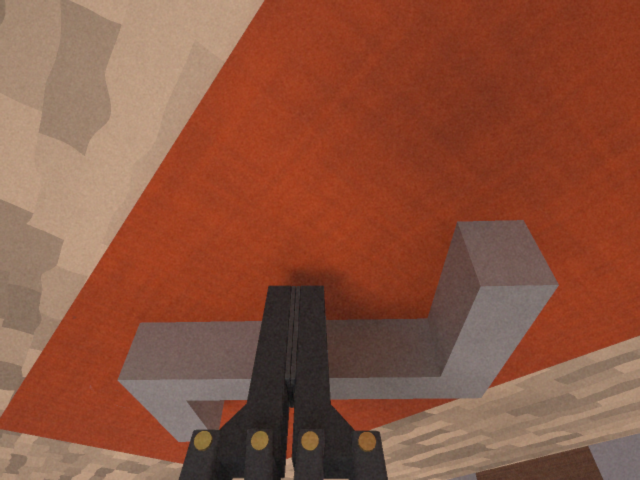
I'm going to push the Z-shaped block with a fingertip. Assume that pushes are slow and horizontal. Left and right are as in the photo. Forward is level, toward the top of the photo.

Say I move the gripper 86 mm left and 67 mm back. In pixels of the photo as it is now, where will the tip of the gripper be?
(137, 376)

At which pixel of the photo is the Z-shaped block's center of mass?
(306, 359)

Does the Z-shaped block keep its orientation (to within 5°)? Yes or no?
No

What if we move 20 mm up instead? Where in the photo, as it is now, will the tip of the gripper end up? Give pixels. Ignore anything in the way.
(294, 350)
